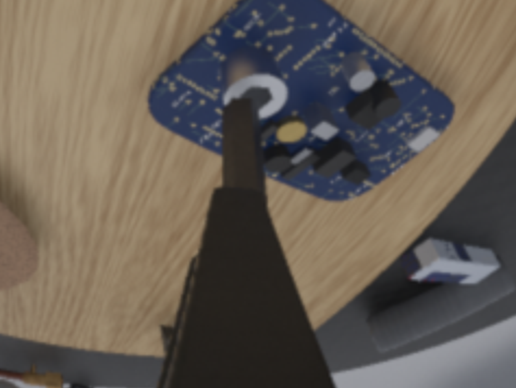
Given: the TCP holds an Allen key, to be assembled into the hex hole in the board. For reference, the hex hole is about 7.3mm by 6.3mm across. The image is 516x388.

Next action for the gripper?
Swing the Allen key's rear end 6° right and 4° away from the camera, pivoting on its tip. Roll it 11° clockwise, as seen from its rear end. Shift the Allen key 3.2 mm right and 2.1 mm away from the camera. Then push it straight in.
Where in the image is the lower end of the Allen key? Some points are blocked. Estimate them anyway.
(240, 107)
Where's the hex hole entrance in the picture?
(255, 98)
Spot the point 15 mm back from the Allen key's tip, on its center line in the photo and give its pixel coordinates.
(243, 166)
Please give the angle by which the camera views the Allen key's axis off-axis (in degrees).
42°
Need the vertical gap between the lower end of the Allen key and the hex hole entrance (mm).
3.7 mm
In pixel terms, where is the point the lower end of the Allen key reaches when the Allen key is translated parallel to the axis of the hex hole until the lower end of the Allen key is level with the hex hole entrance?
(237, 94)
